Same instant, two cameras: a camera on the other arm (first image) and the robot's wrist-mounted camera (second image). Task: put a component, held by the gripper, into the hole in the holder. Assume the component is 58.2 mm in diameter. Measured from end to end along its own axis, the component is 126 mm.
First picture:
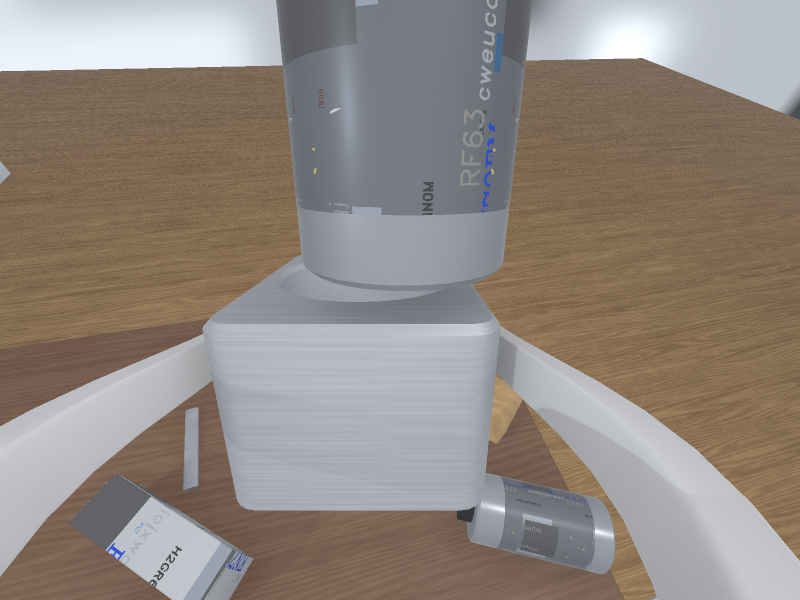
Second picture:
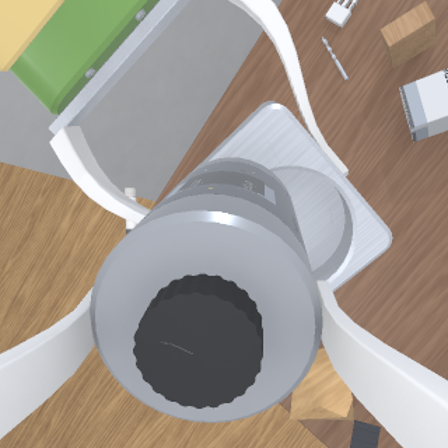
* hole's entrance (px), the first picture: (367, 273)
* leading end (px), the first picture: (402, 261)
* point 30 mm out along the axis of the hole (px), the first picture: (365, 191)
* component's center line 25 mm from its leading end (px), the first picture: (402, 173)
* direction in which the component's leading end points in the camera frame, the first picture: [0.00, 0.94, 0.35]
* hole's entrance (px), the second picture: (288, 235)
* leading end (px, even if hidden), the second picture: (232, 220)
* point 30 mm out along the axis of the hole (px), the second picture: (293, 254)
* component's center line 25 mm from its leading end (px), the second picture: (228, 234)
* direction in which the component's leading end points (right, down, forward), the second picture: [0.06, -0.35, 0.94]
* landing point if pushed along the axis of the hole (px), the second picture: (232, 214)
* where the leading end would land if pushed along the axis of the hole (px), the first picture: (402, 293)
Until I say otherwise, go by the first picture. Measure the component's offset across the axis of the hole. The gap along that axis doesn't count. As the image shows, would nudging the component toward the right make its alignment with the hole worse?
Yes
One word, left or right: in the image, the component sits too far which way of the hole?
right
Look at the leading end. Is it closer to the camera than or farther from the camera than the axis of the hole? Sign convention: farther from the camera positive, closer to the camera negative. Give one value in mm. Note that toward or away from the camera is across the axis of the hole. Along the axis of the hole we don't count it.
-27
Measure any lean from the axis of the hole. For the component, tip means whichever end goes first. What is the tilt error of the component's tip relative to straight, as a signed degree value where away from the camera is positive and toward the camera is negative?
+1.9°
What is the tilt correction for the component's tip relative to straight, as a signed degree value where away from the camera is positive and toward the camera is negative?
-1.9°
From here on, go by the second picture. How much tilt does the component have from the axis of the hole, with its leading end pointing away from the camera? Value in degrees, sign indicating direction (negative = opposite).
1.3
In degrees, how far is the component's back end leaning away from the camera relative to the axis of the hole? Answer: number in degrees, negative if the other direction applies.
-1.3
